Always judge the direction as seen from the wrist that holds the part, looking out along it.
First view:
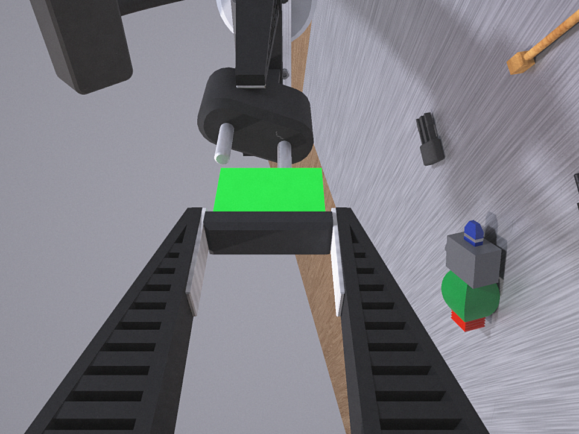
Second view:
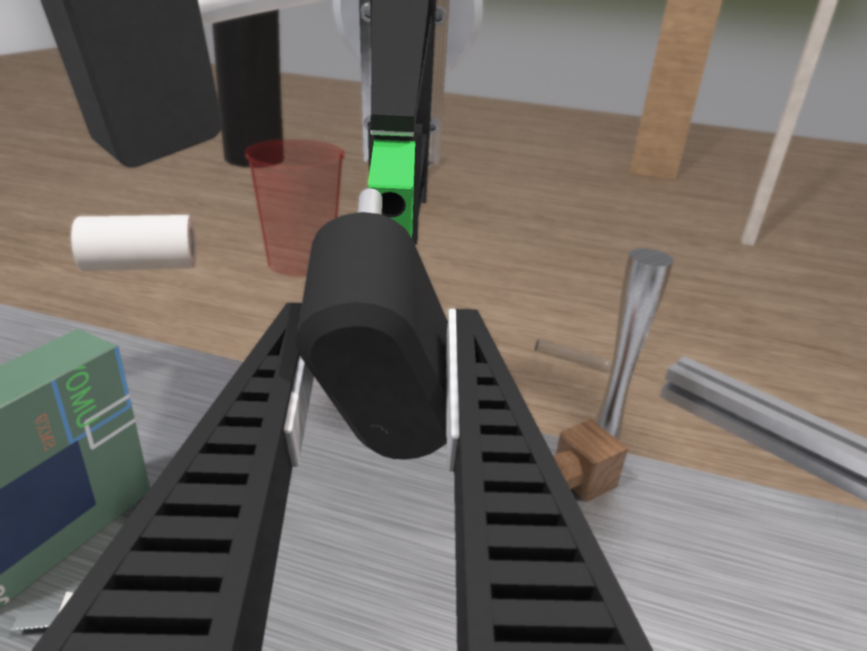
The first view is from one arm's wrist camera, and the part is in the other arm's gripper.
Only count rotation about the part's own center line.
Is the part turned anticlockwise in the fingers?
yes
